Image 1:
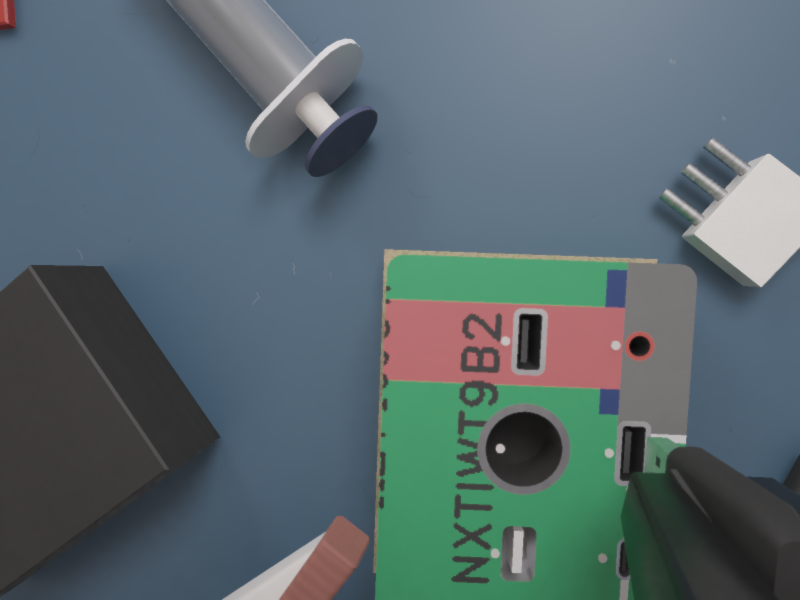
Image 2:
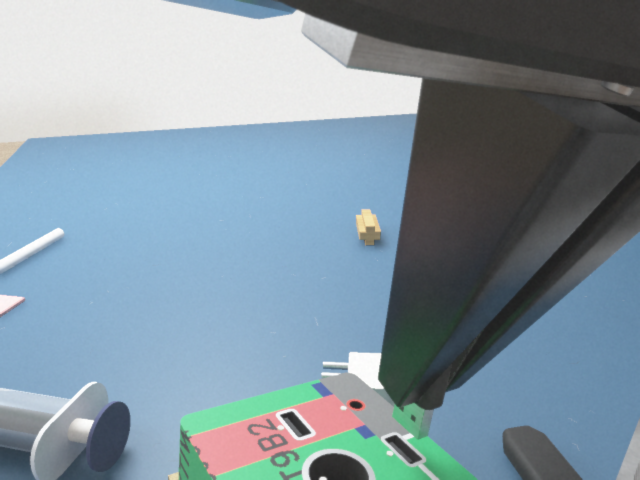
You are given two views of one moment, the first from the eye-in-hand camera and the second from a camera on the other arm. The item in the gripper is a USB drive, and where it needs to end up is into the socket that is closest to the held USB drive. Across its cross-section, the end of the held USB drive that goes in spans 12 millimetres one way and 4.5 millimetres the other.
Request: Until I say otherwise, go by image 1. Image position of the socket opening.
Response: (632, 453)
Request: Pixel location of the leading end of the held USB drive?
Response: (655, 464)
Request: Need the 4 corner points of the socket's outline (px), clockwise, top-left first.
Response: (622, 425), (646, 426), (642, 481), (619, 480)
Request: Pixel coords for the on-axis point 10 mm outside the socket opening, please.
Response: (652, 470)
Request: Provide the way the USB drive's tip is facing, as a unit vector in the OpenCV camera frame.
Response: [0.02, -0.08, 1.00]
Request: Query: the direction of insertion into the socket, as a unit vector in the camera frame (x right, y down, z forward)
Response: [0.02, -0.06, 1.00]
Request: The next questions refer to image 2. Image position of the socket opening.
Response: (402, 449)
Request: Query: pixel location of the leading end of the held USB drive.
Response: (409, 426)
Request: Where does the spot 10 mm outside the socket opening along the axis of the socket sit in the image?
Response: (408, 422)
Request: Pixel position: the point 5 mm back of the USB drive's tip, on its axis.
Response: (412, 413)
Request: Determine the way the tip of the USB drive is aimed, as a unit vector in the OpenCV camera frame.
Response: [-0.13, 0.94, 0.31]
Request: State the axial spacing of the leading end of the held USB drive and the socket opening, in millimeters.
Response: 7.5 mm
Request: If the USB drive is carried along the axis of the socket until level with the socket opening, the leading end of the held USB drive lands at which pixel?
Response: (405, 446)
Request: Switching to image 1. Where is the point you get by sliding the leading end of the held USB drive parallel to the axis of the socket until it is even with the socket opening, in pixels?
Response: (639, 451)
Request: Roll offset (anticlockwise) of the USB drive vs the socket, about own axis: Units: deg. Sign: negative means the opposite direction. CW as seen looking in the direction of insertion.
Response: 0
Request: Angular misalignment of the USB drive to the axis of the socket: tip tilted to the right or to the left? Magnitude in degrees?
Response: 0°
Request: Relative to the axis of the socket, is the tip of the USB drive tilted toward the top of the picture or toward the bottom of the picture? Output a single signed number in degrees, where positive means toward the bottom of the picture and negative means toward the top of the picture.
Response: -1
